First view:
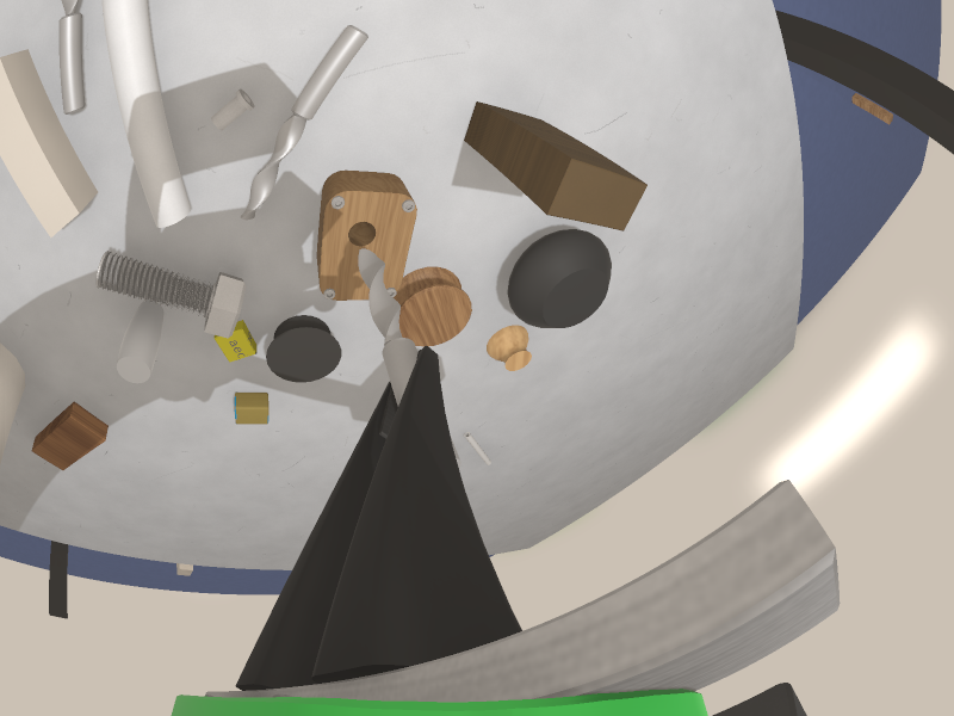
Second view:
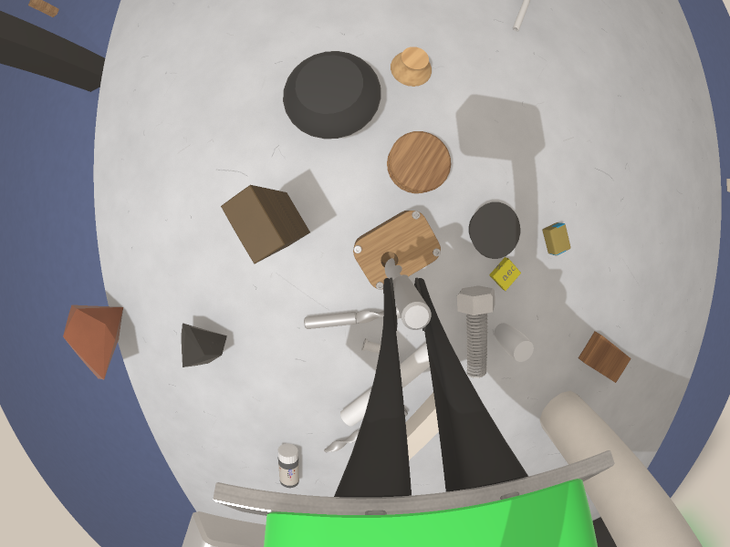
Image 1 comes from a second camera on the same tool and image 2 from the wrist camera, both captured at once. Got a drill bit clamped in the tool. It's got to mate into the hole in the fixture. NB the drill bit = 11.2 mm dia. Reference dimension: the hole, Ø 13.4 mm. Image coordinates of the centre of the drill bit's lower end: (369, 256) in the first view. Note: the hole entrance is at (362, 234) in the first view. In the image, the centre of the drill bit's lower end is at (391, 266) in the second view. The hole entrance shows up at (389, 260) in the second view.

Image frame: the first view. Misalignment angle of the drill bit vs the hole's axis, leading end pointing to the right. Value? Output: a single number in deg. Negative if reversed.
0
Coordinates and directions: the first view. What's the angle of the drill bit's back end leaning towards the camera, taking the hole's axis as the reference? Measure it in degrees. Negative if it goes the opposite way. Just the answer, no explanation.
0
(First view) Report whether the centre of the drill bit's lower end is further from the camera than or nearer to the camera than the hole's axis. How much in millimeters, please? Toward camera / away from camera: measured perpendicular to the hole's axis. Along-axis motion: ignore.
nearer, 0.8 mm
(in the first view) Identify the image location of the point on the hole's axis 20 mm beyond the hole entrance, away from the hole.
(368, 255)
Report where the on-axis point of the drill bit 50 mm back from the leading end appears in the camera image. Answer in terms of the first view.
(393, 334)
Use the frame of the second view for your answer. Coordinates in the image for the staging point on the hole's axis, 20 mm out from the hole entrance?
(392, 264)
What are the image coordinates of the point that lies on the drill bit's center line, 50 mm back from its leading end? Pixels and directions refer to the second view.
(399, 282)
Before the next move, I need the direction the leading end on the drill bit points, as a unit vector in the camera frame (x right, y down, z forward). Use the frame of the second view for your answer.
[-0.01, -0.20, 0.98]
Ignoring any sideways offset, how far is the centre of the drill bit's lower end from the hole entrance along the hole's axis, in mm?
21.7 mm
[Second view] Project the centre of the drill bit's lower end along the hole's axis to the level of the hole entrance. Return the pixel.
(388, 260)
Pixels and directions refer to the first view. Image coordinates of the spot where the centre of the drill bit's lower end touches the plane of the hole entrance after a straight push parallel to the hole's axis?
(362, 232)
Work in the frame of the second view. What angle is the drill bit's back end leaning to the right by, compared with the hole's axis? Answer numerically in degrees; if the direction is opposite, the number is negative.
0
